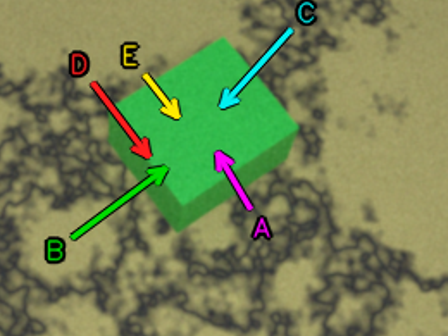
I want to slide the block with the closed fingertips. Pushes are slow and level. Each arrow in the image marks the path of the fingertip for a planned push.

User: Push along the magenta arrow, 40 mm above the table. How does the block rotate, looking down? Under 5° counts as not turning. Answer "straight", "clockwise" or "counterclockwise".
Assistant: straight
